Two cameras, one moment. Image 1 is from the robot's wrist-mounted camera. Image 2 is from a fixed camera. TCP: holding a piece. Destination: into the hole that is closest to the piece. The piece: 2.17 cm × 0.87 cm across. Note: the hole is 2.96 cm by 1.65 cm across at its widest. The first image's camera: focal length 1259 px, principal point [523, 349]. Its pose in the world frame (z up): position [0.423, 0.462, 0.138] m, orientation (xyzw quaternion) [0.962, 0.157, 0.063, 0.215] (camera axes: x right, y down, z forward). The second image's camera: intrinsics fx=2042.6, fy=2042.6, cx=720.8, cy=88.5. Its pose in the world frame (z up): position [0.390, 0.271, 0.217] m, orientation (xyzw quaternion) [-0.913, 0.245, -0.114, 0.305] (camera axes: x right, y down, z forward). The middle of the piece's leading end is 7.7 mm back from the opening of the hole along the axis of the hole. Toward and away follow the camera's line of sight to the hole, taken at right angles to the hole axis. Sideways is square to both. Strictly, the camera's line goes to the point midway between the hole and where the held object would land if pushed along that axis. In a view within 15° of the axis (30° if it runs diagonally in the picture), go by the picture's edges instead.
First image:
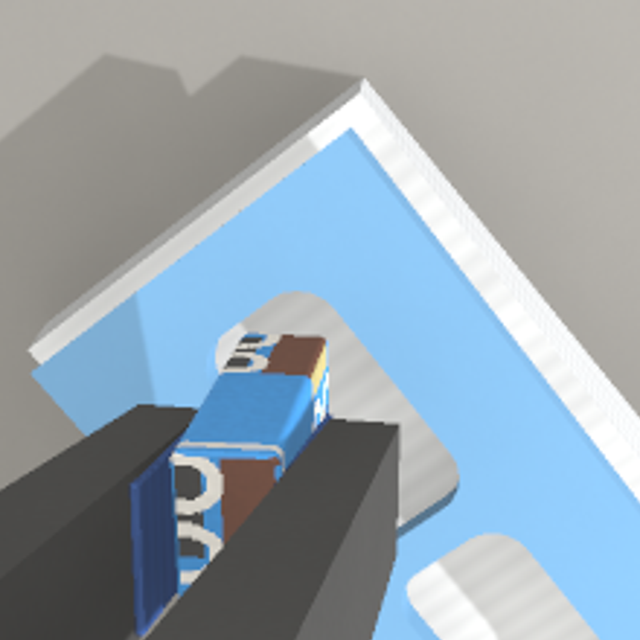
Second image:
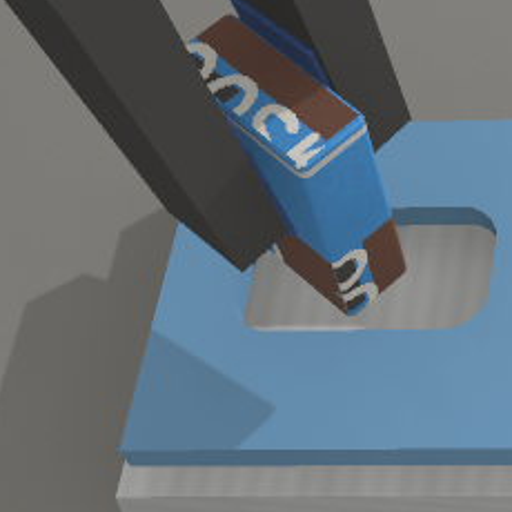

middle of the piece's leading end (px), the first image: [287, 433]
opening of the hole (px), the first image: [333, 424]
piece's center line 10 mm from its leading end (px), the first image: [268, 477]
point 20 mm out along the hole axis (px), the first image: [292, 502]
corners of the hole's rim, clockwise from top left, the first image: [187, 361], [305, 273], [476, 486], [359, 564]
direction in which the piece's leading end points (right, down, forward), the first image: [0.00, -0.36, 0.93]
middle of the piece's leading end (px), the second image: [316, 241]
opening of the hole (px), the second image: [365, 267]
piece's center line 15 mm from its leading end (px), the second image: [288, 160]
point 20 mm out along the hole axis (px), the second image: [319, 164]
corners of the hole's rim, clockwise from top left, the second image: [255, 210], [501, 205], [483, 328], [226, 331]
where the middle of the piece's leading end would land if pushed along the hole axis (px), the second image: [334, 278]
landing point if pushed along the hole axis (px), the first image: [303, 407]
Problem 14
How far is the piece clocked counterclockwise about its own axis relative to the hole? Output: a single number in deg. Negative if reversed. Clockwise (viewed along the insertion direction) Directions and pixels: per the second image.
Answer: -39.3
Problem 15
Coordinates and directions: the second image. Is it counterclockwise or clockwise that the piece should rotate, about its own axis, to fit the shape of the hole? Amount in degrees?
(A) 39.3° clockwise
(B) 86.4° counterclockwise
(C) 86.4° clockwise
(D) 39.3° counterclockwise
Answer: D
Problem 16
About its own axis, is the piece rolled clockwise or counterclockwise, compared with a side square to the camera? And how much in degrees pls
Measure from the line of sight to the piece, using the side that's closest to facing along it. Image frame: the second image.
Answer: 25.5° counterclockwise
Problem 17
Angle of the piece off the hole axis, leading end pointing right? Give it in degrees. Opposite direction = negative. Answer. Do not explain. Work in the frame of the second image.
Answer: -3.8
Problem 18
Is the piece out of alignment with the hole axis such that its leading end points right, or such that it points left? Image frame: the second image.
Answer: left
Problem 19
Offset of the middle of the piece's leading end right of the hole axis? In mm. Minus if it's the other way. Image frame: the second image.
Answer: -3.7
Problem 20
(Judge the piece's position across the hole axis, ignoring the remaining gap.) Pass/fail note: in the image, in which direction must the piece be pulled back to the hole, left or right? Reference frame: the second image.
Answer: Right
